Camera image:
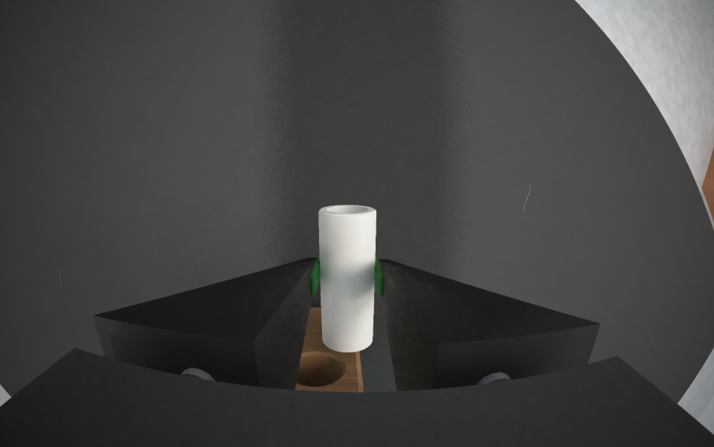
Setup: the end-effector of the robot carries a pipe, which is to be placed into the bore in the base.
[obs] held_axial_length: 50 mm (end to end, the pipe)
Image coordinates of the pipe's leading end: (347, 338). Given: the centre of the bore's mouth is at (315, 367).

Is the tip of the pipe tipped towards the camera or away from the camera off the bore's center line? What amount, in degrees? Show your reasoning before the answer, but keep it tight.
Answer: Tip at (347, 338)
30 mm back along its center line: (347, 265)
If it were straight, that would be at (348, 264)
The difference has a component of 0.9 px towards the camera
At about 0.89 px/mm, that's 0.9 / 0.89 = 1.0 mm
Its back end leans asin(1.0 / 30) = 2° that way, so its tip points away from the camera
Final answer: away, 2°
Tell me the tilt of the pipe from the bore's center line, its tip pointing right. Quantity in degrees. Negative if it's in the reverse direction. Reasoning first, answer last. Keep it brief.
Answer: Tip at (347, 338)
30 mm back along its center line: (347, 265)
If it were straight, that would be at (348, 264)
The difference has a component of 1.1 px left
At about 2.85 px/mm, that's 1.1 / 2.85 = 0.4 mm
Its back end leans asin(0.4 / 30) = 1° that way, so its tip points right
Final answer: 1
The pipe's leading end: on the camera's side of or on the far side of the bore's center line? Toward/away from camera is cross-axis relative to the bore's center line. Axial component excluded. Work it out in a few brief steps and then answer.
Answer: Tip at (347, 338), bore at (315, 367)
Gap along the axis ≈ 5.1 mm
Pushed straight in, it lands at (347, 349)
Its miss has a component of 18.4 px away from the camera
Scale that way ≈ 1.48 px/mm
Offset = 18.4 / 1.48 = 12.4 mm
Final answer: far side
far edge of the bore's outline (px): (316, 352)
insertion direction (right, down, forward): [-0.02, 0.98, 0.18]
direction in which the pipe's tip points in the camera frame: [-0.01, 0.98, 0.22]
